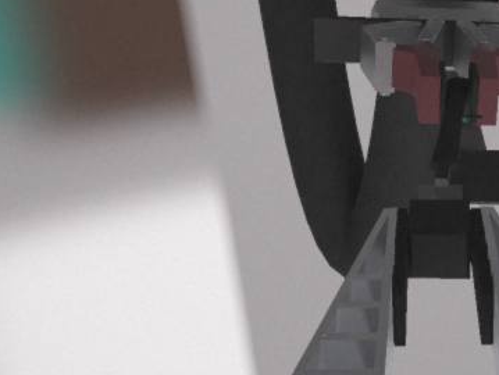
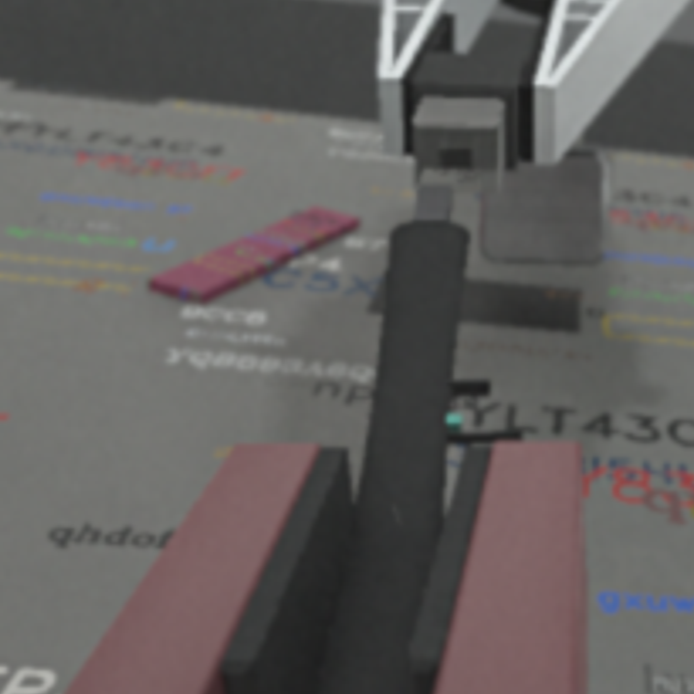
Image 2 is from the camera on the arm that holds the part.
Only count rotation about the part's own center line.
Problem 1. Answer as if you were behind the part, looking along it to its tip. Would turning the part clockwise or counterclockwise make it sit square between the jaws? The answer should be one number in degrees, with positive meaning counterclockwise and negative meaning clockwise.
5.1
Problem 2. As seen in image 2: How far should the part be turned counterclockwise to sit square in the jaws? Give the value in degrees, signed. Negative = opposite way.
5.1
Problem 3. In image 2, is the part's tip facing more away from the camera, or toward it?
Away
